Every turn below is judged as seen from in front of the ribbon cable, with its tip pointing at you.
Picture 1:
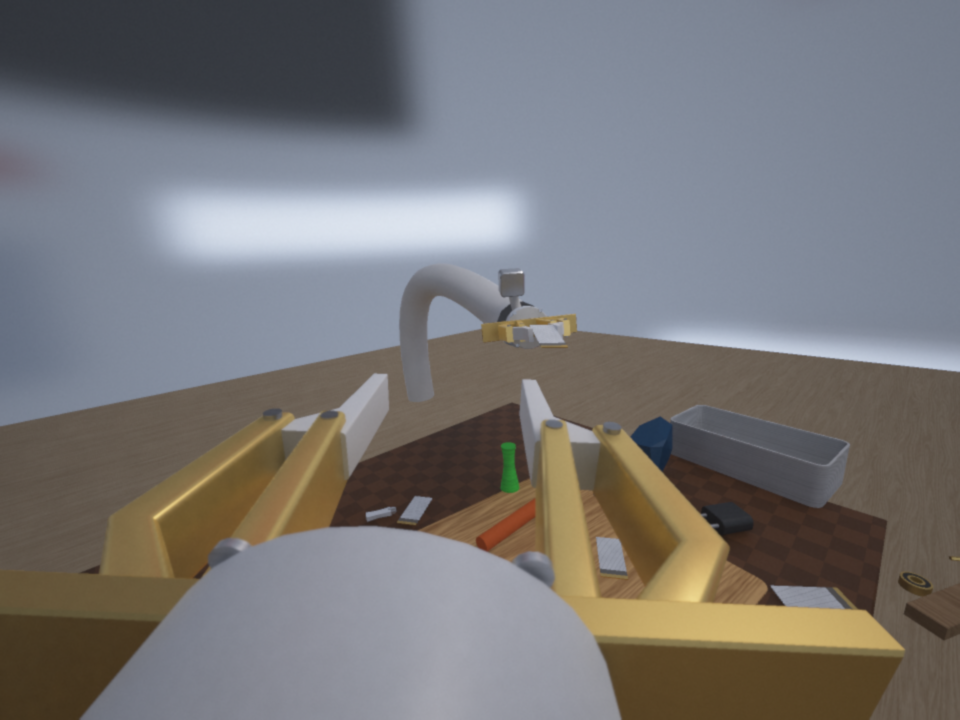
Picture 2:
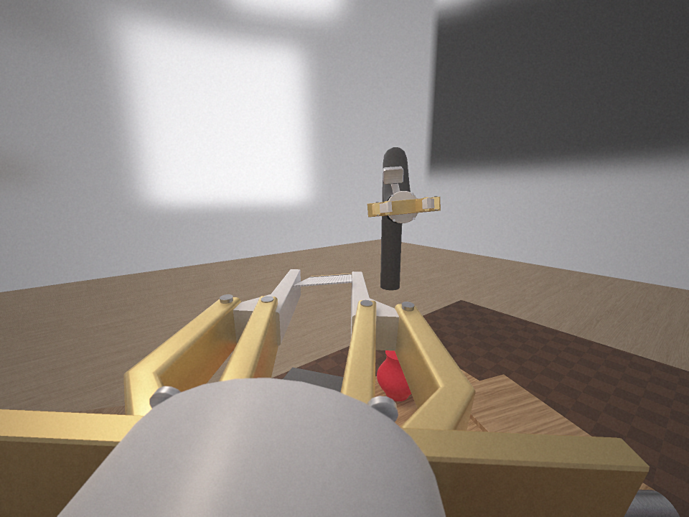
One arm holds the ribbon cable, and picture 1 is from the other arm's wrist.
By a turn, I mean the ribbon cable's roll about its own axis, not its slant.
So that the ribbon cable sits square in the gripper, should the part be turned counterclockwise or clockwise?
counterclockwise
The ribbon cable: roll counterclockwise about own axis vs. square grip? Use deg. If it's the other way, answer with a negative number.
-6.4
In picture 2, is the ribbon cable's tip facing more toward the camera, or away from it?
away
